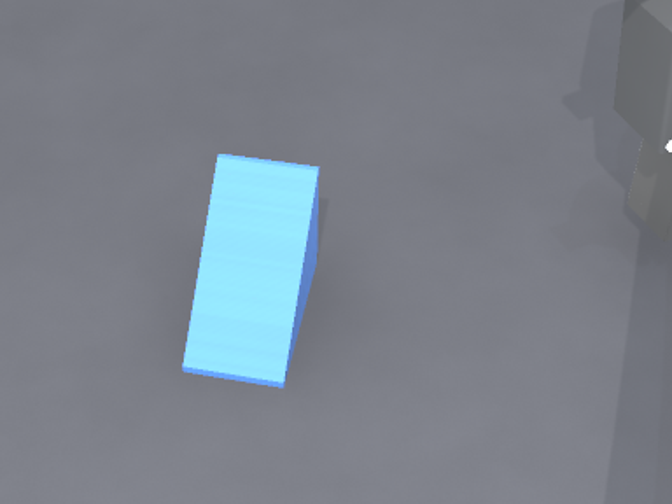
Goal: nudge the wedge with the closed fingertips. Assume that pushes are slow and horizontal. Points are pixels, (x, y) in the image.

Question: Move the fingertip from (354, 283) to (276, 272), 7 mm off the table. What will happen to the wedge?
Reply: It slides, and turns counterclockwise by about 30° (seen from above).

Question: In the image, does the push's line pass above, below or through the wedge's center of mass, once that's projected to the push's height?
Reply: Above it

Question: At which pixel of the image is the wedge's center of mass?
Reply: (257, 265)

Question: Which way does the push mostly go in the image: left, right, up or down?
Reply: left
